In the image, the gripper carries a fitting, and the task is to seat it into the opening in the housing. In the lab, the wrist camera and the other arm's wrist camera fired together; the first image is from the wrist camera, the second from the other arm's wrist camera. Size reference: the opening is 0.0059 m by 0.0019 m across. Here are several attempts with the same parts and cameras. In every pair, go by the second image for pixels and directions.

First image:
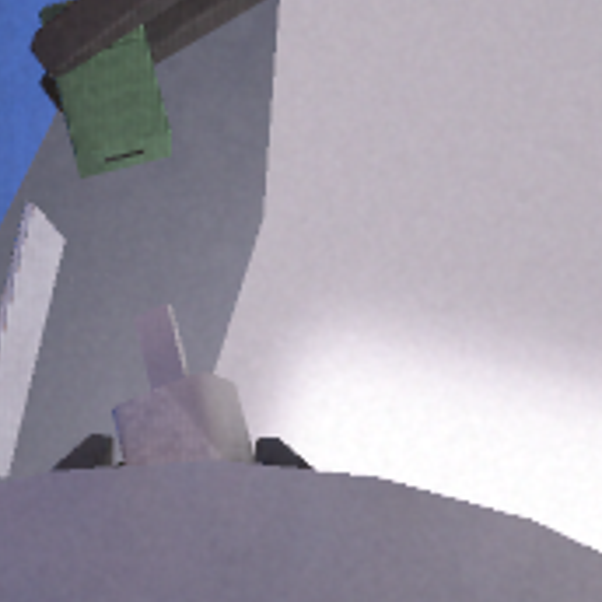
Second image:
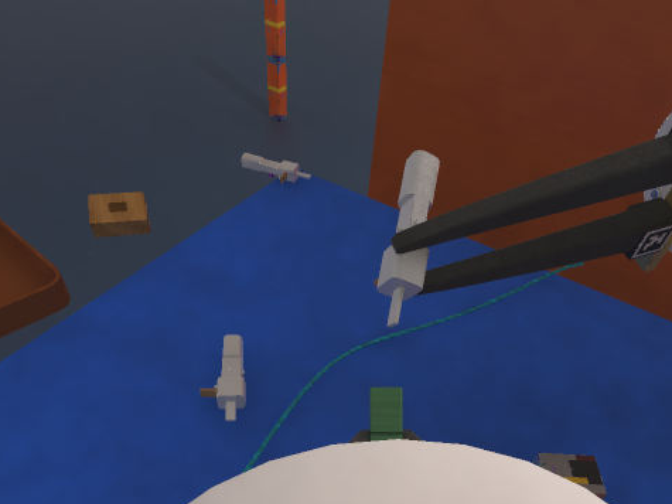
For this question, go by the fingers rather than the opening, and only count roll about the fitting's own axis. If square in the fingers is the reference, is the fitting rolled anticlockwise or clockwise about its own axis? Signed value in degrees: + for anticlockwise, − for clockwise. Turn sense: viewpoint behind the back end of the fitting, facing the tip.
28
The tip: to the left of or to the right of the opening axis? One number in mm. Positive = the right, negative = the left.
2.2
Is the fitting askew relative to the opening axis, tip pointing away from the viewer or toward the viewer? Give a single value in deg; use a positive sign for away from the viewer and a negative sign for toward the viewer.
-1
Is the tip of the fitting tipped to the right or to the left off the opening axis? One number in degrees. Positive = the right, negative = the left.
-10
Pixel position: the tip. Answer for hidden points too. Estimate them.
(392, 325)

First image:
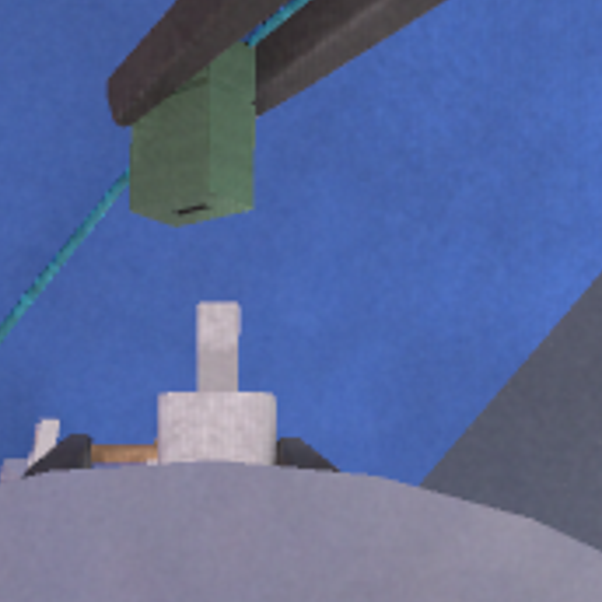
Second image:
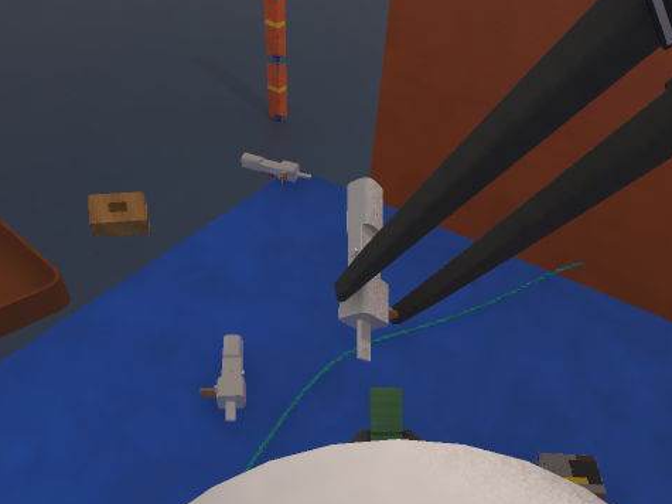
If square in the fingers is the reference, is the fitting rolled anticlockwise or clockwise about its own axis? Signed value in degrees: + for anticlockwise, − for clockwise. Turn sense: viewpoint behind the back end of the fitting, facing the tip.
7
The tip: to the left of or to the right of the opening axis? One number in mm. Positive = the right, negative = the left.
-7.6
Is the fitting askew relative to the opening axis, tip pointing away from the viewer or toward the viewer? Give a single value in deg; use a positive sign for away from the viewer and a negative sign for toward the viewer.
0
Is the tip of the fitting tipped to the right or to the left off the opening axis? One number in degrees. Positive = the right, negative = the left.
0
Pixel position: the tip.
(363, 359)
